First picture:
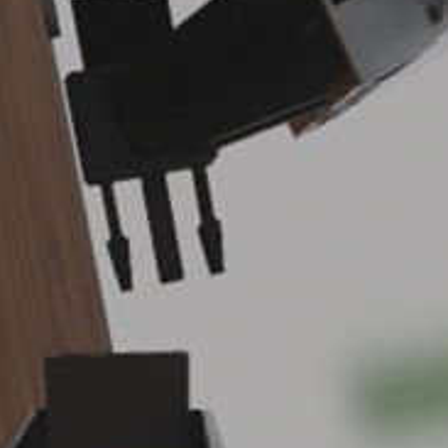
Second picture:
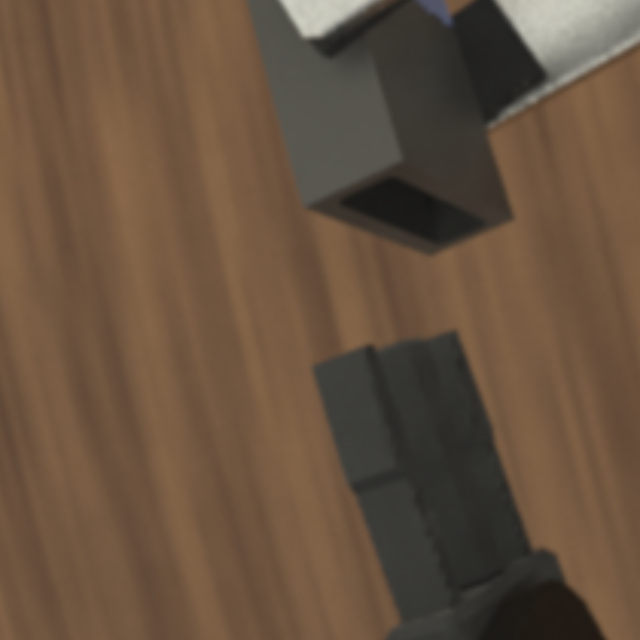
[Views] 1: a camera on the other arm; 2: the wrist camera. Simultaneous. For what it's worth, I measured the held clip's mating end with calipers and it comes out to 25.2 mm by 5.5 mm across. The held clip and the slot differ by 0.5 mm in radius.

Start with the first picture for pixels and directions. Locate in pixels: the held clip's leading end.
[172, 282]

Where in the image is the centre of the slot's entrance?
[116, 353]

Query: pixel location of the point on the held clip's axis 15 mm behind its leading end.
[159, 212]

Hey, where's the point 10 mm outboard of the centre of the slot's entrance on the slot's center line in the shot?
[115, 307]

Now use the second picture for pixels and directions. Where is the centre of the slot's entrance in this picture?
[417, 213]

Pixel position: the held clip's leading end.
[388, 346]

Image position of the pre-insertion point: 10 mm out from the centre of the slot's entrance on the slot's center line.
[446, 303]

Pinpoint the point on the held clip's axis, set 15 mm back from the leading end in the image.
[441, 500]

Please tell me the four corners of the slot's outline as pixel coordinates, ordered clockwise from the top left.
[333, 202], [391, 174], [491, 223], [439, 246]

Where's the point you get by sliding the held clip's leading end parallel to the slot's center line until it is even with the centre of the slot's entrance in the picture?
[344, 199]

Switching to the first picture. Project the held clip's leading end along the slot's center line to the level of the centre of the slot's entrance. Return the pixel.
[173, 351]

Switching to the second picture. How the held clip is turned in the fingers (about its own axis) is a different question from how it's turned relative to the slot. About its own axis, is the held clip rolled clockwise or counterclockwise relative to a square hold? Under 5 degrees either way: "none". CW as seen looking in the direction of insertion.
none

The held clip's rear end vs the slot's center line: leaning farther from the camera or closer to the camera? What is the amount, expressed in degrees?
10 degrees farther

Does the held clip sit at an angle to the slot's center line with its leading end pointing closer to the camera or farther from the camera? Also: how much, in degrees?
10 degrees closer

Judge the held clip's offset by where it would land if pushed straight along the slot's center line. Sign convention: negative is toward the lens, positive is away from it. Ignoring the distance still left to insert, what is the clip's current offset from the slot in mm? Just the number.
-11

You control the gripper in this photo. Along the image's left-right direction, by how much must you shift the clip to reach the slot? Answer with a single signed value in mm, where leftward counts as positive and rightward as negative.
-7 mm
